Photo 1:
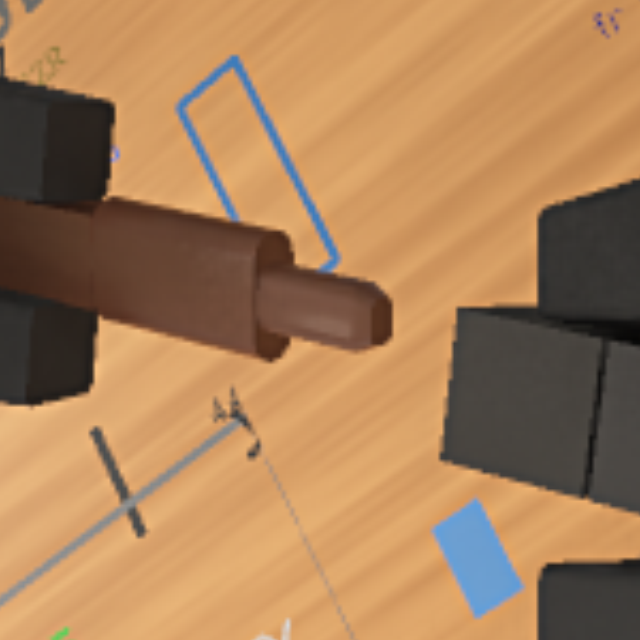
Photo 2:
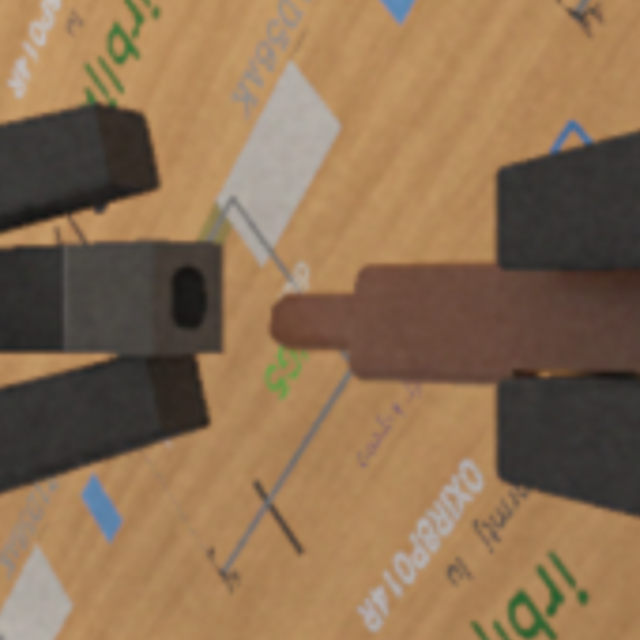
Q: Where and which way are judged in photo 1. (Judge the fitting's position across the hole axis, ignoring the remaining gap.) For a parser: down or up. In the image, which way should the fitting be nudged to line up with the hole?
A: down
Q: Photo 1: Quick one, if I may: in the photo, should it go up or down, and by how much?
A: Down, 2 mm
